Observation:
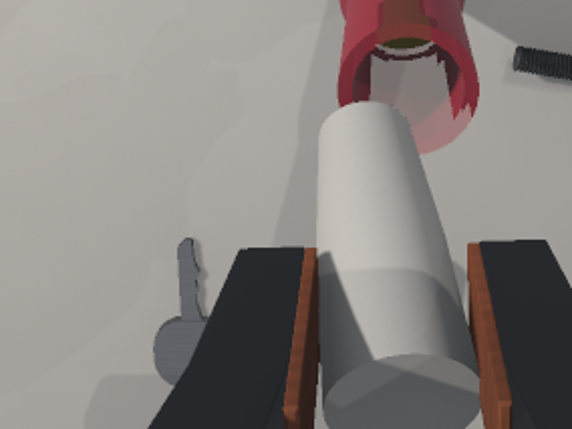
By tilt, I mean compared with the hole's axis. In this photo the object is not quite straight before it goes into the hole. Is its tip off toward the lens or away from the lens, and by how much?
Toward the lens, 18°

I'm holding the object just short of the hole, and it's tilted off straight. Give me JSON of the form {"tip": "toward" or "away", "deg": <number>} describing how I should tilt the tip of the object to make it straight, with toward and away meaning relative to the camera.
{"tip": "away", "deg": 18}

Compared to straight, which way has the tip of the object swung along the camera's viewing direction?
Toward the camera

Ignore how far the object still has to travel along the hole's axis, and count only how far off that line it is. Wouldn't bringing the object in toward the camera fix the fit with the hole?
Yes

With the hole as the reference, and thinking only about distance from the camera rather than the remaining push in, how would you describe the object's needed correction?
Closer to the camera

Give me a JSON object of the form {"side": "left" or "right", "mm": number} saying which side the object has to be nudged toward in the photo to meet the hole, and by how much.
{"side": "right", "mm": 7}

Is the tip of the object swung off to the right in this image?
No.

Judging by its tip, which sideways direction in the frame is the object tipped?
Left

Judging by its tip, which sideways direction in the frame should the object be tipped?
Right
